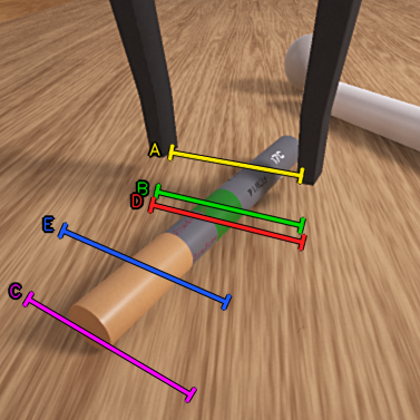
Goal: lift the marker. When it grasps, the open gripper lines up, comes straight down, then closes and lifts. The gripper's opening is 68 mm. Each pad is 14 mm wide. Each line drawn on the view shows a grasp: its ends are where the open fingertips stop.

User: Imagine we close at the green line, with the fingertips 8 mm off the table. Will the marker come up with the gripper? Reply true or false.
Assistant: true
